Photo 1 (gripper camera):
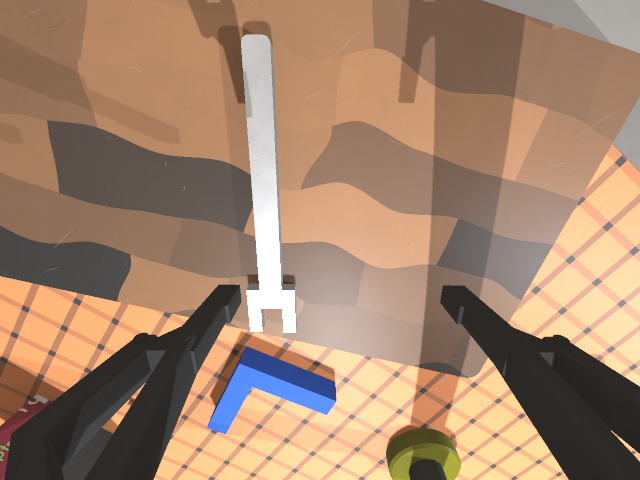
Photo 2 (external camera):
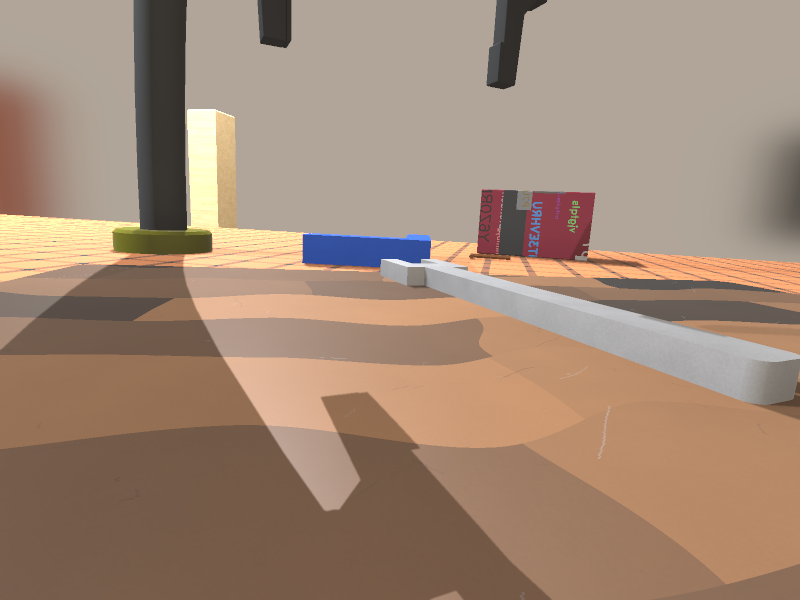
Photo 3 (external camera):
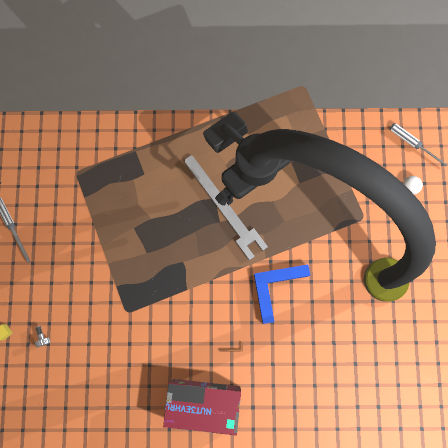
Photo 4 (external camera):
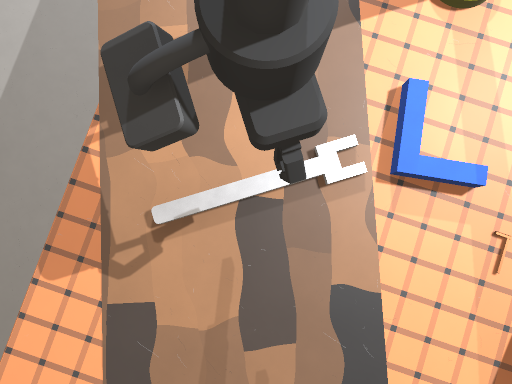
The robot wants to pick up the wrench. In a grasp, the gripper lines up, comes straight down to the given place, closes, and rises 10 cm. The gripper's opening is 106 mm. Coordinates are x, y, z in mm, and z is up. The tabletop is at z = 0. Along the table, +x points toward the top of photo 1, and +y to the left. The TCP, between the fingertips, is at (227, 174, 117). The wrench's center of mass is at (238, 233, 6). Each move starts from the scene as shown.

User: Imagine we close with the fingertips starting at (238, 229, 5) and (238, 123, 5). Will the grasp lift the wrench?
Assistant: No

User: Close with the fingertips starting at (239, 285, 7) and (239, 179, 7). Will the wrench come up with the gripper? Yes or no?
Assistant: Yes

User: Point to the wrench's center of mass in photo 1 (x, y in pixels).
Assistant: (267, 221)

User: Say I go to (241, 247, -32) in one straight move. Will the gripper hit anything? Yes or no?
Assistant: Yes

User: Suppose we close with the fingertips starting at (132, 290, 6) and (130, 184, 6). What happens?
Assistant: It swings in the fingers, since they grip too far from its center of mass.

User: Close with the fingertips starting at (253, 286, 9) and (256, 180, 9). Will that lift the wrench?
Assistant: Yes
